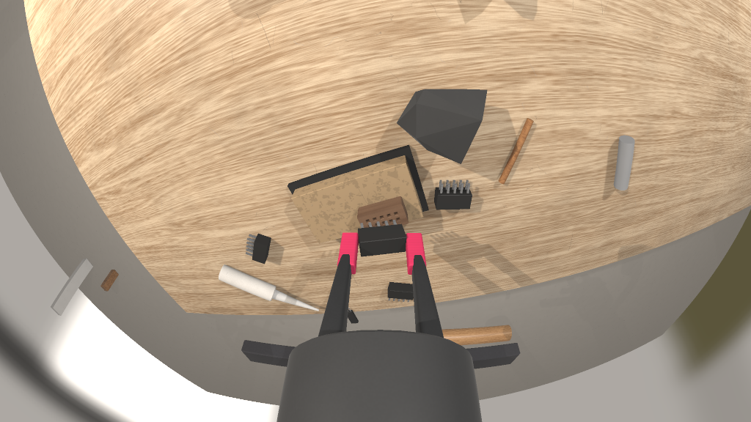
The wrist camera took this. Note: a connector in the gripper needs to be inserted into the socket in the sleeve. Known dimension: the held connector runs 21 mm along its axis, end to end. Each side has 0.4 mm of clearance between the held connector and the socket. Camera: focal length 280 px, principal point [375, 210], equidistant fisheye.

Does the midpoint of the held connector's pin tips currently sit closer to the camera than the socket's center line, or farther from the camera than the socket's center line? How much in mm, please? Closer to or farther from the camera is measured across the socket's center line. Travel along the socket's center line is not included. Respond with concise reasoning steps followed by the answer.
Leading end at [377, 225], socket at [382, 220]
Gap along the axis ≈ 15.8 mm
Pushed straight in, it lands at [378, 210]
Its miss has a component of 9.7 px closer to the camera
Scale that way ≈ 1.16 px/mm
Offset = 9.7 / 1.16 = 8.4 mm
Final answer: Closer, 8.4 mm
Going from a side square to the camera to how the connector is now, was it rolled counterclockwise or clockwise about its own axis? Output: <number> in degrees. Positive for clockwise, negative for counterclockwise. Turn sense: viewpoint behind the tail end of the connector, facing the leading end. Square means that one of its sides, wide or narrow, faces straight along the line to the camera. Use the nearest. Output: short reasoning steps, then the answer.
Across its leading end, its midline runs from [360, 227] to [395, 224]
Square to the camera, that would run from [361, 230] to [394, 221]
So it's rolled about 11° clockwise
Final answer: +11
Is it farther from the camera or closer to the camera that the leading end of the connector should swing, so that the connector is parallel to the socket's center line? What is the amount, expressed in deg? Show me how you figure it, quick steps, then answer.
If it were straight, the connector would be seen about 40° from end-on
It's seen about 37° from end-on
Its tail end leans 40 - 37 = 3° closer to the camera, so its leading end points farther from the camera
Final answer: Closer, 3°
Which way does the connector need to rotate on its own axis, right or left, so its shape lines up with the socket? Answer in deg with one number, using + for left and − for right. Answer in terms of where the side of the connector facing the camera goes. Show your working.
Across its leading end, its midline runs from [360, 227] to [395, 224]
Matched to the socket, that would run from [361, 231] to [394, 219]
So it's rolled about 19° right
Final answer: +19
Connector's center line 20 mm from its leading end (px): [383, 246]
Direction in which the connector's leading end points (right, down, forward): [-0.15, -0.55, 0.83]
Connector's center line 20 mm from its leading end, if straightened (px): [377, 248]
